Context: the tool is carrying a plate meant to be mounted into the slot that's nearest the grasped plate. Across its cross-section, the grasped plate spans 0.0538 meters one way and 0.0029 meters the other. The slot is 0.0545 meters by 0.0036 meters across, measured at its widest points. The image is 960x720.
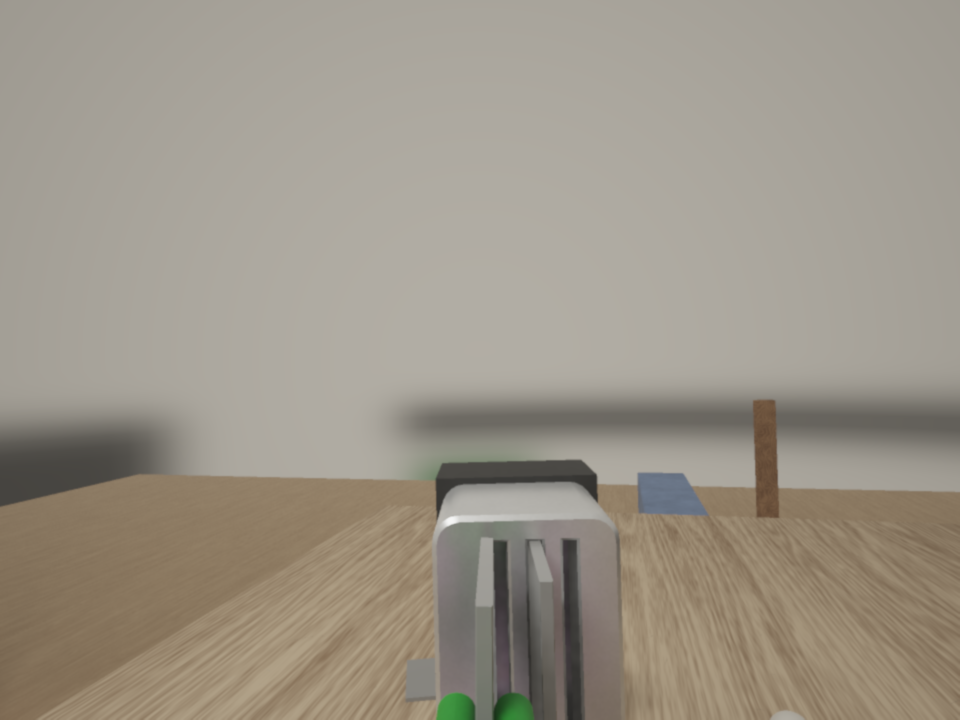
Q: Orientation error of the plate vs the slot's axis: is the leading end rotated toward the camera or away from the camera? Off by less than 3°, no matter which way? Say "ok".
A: ok

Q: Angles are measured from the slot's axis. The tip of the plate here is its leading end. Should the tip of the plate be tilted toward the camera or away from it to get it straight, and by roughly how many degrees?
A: Toward the camera, 2°

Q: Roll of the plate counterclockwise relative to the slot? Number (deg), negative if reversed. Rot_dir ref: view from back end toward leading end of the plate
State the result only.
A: -1

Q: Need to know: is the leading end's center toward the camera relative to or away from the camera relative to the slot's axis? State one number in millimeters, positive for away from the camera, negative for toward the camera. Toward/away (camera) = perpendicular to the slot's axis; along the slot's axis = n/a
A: -4.0

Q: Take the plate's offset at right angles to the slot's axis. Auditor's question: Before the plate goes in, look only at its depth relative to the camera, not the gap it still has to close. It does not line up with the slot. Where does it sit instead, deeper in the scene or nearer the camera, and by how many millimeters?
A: Nearer the camera, 4.0 mm

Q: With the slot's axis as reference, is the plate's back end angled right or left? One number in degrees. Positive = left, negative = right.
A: 1

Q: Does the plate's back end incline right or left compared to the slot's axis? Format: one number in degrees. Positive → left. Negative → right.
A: 1

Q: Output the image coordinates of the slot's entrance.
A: (503, 652)

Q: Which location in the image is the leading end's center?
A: (487, 653)

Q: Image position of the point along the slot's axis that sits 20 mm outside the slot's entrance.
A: (506, 699)

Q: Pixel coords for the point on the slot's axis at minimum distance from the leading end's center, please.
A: (504, 670)

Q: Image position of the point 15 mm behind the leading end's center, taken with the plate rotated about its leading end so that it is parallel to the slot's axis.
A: (488, 690)

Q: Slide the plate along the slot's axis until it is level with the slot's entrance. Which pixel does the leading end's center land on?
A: (487, 636)
